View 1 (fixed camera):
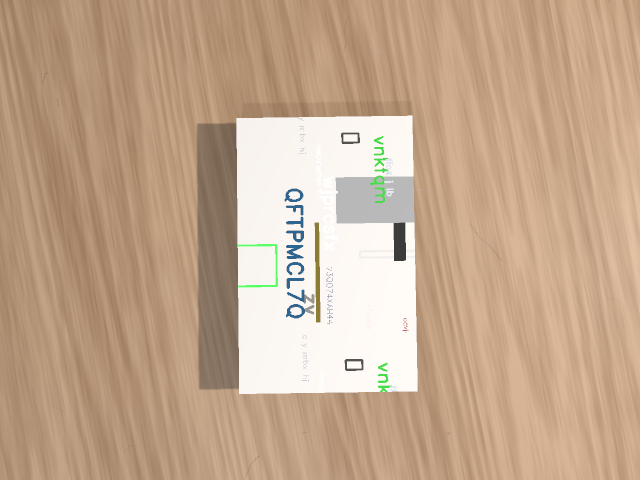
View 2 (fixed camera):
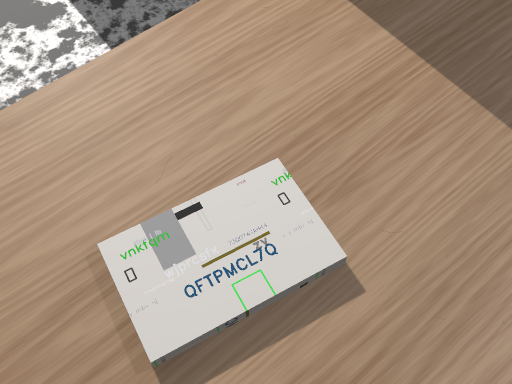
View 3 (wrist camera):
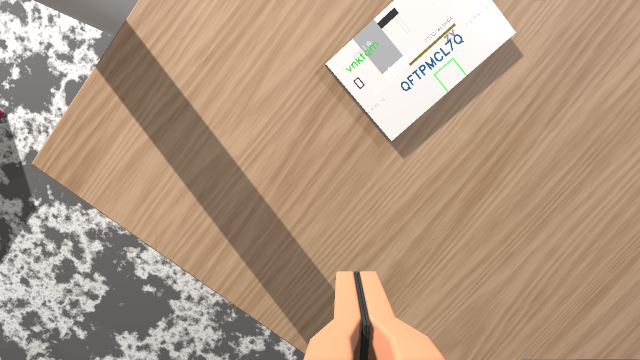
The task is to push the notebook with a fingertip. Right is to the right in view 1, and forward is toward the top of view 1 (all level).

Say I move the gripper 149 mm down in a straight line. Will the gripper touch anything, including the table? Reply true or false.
false
